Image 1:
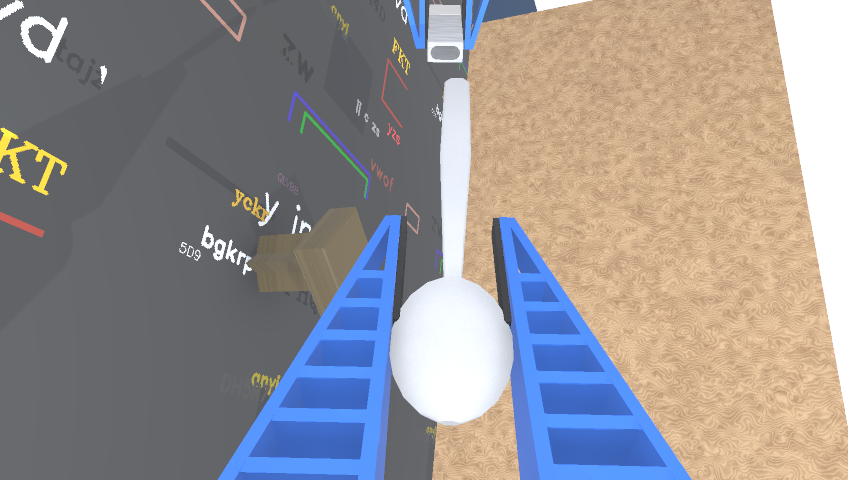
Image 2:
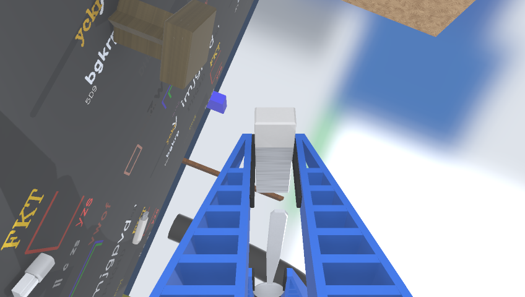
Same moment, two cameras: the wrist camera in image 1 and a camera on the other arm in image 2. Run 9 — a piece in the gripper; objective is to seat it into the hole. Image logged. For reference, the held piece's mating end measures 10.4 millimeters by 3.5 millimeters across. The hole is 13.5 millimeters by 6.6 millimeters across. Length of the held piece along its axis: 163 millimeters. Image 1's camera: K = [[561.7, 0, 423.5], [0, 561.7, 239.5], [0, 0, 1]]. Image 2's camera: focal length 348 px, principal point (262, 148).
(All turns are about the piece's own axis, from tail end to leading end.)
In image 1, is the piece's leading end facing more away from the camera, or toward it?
away
